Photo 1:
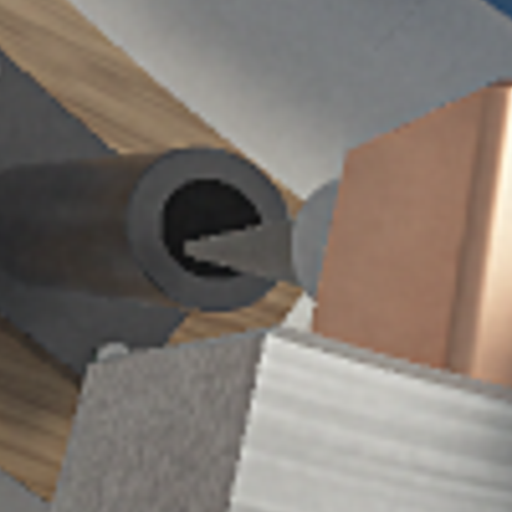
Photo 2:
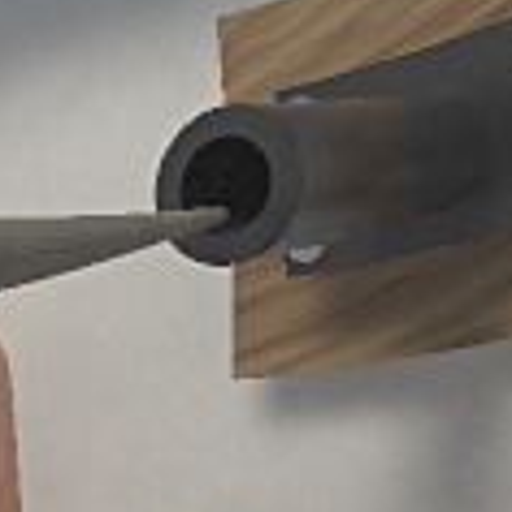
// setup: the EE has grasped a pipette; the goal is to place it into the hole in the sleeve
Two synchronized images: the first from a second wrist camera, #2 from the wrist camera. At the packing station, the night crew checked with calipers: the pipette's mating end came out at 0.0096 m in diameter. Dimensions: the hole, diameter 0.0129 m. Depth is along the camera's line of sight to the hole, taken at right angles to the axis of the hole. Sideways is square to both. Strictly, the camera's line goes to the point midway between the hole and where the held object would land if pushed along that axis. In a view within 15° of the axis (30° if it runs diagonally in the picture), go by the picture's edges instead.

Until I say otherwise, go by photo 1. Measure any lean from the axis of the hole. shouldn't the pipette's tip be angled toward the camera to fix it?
yes

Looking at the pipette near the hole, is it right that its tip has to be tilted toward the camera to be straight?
Yes

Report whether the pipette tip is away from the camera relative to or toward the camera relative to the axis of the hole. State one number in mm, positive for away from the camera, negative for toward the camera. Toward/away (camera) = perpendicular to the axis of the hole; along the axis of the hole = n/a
-2.8

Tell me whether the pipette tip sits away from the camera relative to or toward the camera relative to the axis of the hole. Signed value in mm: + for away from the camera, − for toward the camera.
-2.8

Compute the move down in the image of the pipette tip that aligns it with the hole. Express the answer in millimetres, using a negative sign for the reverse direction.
-2.5
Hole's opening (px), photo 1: (212, 229)
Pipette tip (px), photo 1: (191, 248)
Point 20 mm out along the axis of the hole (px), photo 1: (283, 227)
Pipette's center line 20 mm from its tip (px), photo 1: (249, 251)
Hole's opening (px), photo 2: (224, 185)
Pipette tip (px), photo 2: (221, 214)
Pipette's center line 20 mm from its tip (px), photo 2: (122, 235)
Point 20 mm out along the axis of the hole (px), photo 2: (134, 193)
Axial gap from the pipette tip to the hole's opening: 0.2 mm
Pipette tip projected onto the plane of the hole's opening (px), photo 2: (221, 214)
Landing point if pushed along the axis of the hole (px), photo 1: (191, 248)

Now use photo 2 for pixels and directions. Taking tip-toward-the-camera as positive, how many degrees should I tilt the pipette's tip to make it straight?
-3 degrees

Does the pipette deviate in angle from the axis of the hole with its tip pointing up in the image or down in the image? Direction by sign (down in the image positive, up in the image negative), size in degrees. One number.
-3
